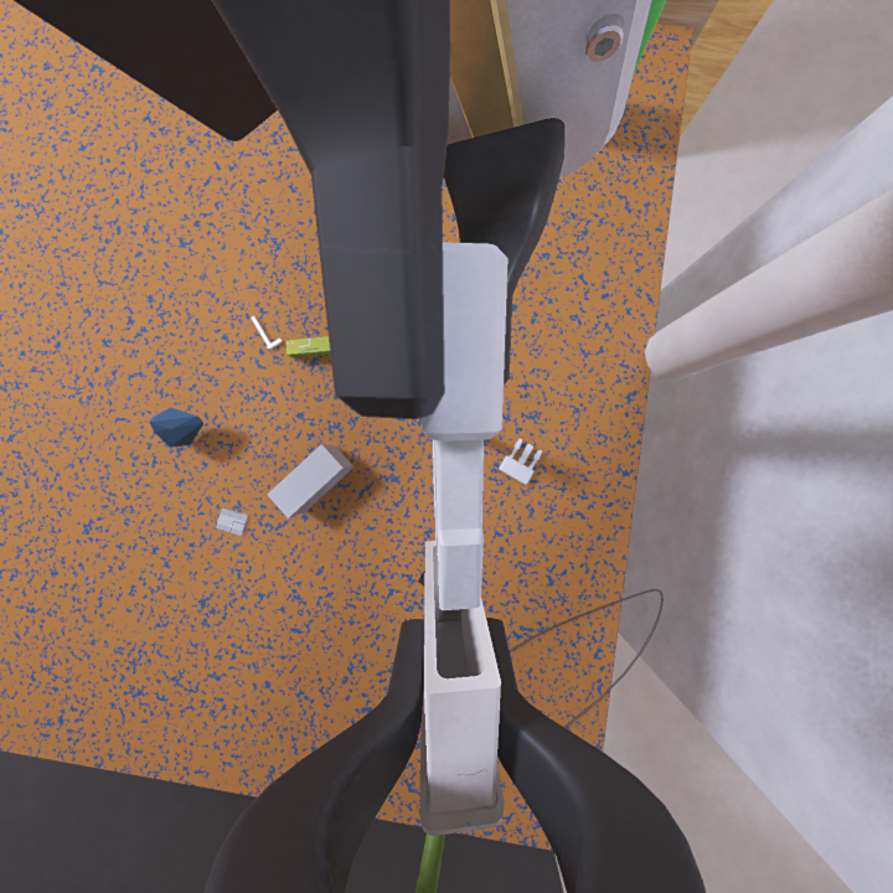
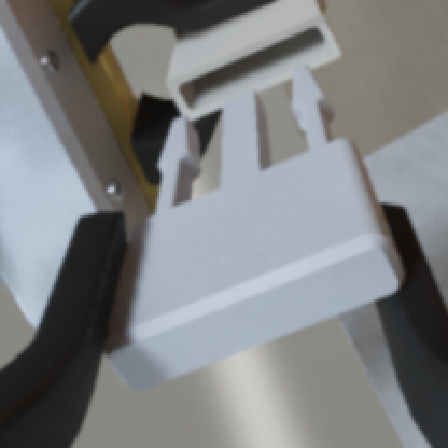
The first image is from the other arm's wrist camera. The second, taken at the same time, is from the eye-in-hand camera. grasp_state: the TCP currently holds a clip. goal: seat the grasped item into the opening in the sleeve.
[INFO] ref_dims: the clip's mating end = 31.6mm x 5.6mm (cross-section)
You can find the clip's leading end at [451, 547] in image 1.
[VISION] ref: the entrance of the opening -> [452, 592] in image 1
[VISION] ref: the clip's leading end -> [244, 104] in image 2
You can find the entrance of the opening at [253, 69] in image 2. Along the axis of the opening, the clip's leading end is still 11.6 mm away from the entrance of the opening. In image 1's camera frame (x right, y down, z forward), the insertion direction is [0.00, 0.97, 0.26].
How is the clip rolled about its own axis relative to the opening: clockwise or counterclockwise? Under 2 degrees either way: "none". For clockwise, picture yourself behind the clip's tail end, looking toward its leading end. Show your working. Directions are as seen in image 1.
Across its leading end, its midline runs from [436, 548] to [467, 546]
Matched to the opening, that would run from [436, 548] to [467, 546]
So it's rolled about 0°
Final answer: none
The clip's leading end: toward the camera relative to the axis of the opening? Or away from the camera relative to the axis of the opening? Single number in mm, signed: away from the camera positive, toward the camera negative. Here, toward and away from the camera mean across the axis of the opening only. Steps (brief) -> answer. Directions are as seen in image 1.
Image 1: leading end at [451, 547], opening at [452, 592]
Image 2: leading end at [244, 104], opening at [253, 69]
Let g be the gap along the axis, d the offset away from image 1's camera, and s the offset to the right in image 1
s ≈ 0.0 mm
In image 1 it looks 7.3 mm out along the axis: 0.75 g + 0.66 d = 7.3
In image 2 it looks -2.0 mm across the axis (right is positive): 0.96 d + 0.29 s = -2.0
Solving: g = 11.6 mm, d = -2.1 mm
Final answer: -2.1
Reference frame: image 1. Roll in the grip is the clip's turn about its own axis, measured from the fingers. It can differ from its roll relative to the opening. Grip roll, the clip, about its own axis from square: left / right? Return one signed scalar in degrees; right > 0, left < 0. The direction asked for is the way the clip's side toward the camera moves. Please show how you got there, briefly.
Across its leading end, its midline runs from [436, 548] to [467, 546]
Square in the fingers, that would run from [437, 544] to [466, 550]
So it's rolled about 24° right
Final answer: +24
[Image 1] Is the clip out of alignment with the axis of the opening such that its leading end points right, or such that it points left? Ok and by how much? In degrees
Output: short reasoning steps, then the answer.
Leading end at [451, 547]
30 mm back along its center line: [450, 375]
If it were straight, that would be at [450, 375]
The difference has a component of 0.5 px left
At about 6.5 px/mm, that's 0.5 / 6.5 = 0.1 mm
Its tail end leans asin(0.1 / 30) = 0° that way
Final answer: 0 degrees
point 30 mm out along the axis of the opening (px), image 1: [451, 445]
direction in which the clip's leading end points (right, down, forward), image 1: [0.01, 0.97, 0.26]
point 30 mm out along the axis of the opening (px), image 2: [259, 169]
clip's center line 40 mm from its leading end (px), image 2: [251, 305]
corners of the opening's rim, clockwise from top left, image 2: [175, 86], [317, 24], [331, 52], [190, 112]
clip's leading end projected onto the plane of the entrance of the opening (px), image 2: [243, 72]
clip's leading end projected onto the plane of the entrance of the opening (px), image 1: [452, 600]
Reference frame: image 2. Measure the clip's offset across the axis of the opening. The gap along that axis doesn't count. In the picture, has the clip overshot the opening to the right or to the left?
It has overshot to the left.
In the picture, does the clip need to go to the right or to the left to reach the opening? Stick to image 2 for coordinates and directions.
It needs to go to the right.
